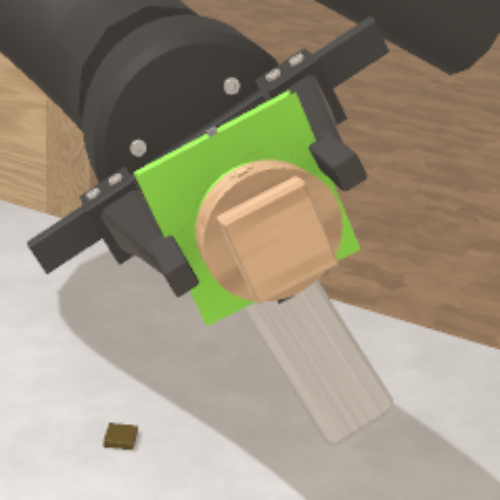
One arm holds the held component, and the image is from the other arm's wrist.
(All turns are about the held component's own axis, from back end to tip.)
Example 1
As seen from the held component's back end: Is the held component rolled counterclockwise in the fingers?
yes
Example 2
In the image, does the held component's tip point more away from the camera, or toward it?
toward
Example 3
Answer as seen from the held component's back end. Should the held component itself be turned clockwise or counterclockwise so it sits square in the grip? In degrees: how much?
clockwise, 5 degrees
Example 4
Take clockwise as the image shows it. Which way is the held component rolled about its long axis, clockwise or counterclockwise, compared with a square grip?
clockwise
